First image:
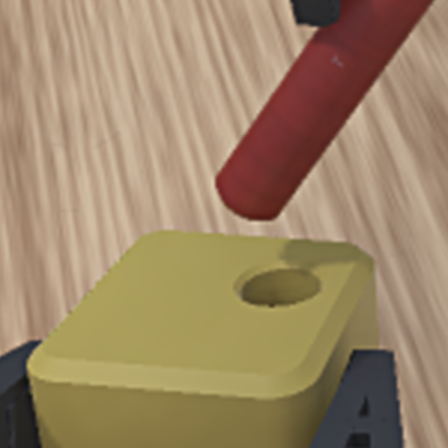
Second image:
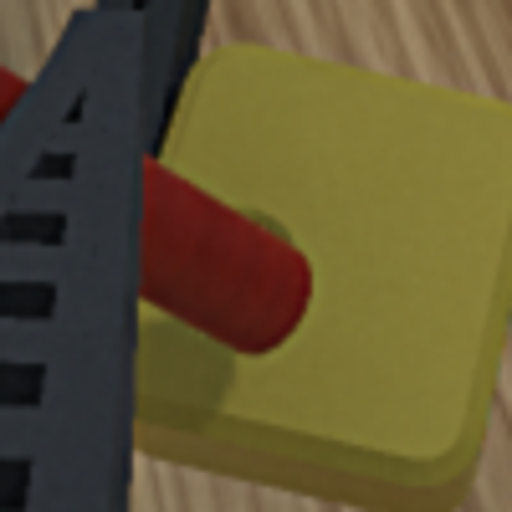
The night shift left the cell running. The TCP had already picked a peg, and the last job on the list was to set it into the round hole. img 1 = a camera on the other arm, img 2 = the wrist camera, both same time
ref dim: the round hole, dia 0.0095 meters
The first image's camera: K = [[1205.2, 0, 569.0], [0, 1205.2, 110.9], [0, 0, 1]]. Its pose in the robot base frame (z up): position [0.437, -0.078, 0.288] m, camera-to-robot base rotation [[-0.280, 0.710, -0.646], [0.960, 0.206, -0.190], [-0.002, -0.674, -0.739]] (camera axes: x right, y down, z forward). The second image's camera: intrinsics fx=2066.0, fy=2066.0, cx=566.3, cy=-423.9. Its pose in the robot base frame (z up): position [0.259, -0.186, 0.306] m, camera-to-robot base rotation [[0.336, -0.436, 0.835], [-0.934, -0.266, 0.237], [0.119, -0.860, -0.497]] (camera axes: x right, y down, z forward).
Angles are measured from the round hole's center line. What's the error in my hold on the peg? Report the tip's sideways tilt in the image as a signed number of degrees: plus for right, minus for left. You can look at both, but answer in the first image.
-33°

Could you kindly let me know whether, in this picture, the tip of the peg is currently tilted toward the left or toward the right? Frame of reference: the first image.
The tip is tilted toward the left.

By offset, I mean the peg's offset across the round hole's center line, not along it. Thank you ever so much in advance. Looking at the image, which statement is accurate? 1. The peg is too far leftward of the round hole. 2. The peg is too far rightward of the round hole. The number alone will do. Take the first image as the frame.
1

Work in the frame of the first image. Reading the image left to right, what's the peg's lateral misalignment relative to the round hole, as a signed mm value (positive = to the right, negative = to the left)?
-3.5 mm

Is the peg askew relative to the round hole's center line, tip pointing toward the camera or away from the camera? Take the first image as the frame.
Away

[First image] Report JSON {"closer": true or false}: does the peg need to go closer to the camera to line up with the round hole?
{"closer": true}

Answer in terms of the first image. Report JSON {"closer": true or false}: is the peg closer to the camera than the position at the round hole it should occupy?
{"closer": false}

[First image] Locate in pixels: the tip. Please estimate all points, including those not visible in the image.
[243, 201]

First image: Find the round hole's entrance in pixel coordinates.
[280, 282]

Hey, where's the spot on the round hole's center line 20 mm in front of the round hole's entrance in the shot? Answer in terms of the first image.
[268, 129]

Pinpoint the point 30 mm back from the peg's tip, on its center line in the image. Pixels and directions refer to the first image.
[375, 14]

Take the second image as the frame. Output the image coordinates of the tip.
[275, 304]

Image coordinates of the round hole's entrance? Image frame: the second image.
[233, 272]

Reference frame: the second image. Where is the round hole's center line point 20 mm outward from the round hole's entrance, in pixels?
[214, 194]

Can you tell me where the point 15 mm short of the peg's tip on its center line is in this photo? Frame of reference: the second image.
[153, 233]

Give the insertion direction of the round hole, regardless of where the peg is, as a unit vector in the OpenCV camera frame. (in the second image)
[-0.06, 0.57, 0.82]

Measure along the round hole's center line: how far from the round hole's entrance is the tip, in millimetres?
8.5 mm

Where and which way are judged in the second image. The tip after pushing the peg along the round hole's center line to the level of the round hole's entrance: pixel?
[281, 333]

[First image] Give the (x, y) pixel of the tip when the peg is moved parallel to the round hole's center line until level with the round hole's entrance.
[249, 263]

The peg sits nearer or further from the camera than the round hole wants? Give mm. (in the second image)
Nearer, 6.0 mm.

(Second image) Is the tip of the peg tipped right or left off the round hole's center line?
Right
